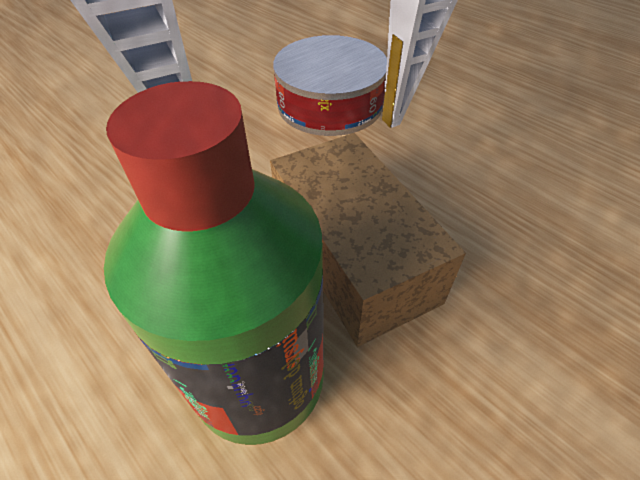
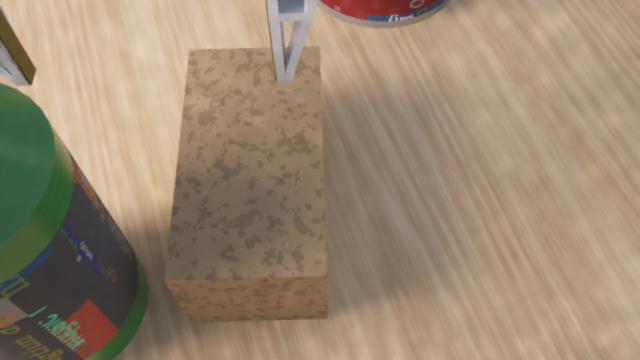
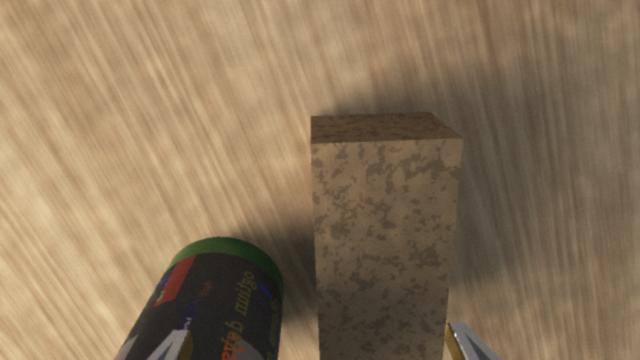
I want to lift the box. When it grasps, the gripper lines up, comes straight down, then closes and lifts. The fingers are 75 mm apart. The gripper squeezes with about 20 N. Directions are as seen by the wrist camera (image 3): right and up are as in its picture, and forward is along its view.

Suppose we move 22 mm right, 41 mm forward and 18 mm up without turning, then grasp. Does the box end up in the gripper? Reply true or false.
true

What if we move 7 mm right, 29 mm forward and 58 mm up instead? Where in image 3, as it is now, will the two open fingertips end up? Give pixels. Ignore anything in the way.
(235, 150) and (441, 145)

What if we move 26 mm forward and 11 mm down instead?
(214, 341) and (424, 335)
